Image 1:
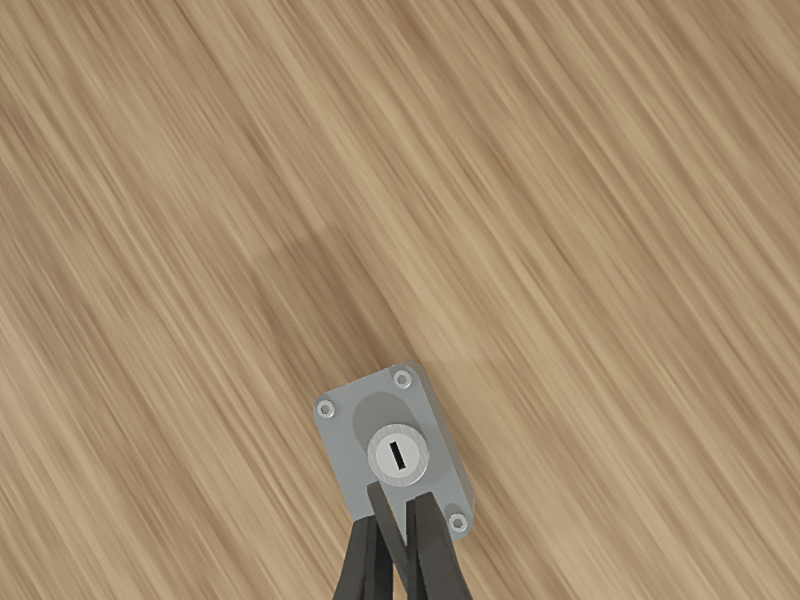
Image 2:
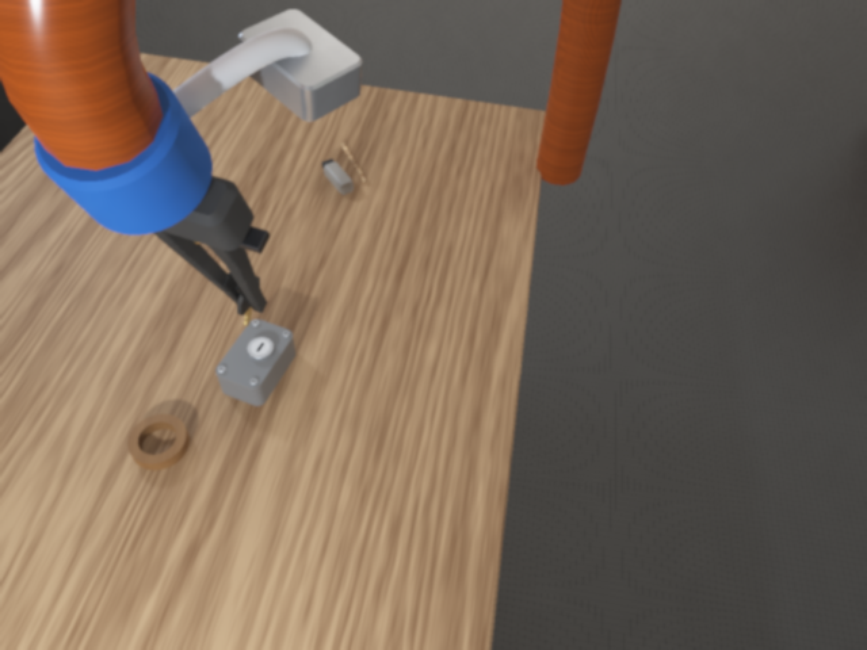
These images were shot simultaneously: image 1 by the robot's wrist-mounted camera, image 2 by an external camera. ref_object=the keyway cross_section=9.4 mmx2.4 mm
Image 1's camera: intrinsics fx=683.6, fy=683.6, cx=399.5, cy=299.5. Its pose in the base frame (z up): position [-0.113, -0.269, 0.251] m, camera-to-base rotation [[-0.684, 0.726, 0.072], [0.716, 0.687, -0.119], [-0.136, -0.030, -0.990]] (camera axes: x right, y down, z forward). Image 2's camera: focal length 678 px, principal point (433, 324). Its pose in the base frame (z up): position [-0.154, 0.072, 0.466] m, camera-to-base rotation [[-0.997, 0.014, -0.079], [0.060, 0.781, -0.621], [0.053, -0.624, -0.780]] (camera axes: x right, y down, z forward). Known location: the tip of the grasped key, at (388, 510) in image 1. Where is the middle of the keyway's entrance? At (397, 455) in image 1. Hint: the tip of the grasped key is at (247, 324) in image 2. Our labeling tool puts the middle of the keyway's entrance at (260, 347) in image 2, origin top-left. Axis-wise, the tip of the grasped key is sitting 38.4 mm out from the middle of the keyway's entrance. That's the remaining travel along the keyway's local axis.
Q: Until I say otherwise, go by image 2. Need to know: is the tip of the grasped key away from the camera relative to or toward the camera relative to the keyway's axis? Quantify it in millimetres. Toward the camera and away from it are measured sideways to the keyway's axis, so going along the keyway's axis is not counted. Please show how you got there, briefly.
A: Image 2: tip at (247, 324), keyway at (260, 347)
Image 1: tip at (388, 510), keyway at (397, 455)
Let g be the gap along the axis, d the offset away from image 2's camera, and s the offset to the right in image 2
s ≈ -5.6 mm
In image 2 it looks 18.7 mm out along the axis: 0.62 g + 0.79 d + 0.01 s = 18.7
In image 1 it looks 6.9 mm across the axis (right is positive): -0.99 d - 0.14 s = 6.9
Solving: g = 38.1 mm, d = -6.2 mm
=> toward, 6.2 mm
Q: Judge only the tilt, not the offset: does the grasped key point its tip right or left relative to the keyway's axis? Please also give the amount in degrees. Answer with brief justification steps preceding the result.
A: Tip at (247, 324)
20 mm back along its center line: (248, 309)
If it were straight, that would be at (242, 307)
The difference has a component of 4.6 px right
At about 1.42 px/mm, that's 4.6 / 1.42 = 3.2 mm
Its rear end leans asin(3.2 / 20) = 9° that way, so its tip points left
=> left, 9 deg
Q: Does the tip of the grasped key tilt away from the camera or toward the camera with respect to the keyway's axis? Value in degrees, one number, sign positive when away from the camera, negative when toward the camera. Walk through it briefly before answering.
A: Tip at (247, 324)
20 mm back along its center line: (248, 309)
If it were straight, that would be at (242, 307)
The difference has a component of 2.7 px toward the camera
At about 1.03 px/mm, that's 2.7 / 1.03 = 2.6 mm
Its rear end leans asin(2.6 / 20) = 7° that way, so its tip points away from the camera
=> 7
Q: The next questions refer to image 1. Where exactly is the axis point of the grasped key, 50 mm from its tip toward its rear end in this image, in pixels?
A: (398, 555)
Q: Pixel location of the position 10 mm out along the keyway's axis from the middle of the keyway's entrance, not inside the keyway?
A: (393, 461)
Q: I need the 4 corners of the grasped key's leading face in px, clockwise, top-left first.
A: (384, 507), (390, 504), (393, 513), (387, 516)
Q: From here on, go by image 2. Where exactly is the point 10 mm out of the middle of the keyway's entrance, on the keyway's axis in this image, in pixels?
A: (258, 339)
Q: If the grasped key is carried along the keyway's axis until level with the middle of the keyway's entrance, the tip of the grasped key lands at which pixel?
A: (254, 354)
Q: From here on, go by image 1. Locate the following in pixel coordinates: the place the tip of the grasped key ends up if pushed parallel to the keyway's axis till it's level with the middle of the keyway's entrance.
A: (406, 479)
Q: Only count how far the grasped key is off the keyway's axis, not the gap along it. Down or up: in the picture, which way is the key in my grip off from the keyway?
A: down
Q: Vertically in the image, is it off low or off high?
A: Low
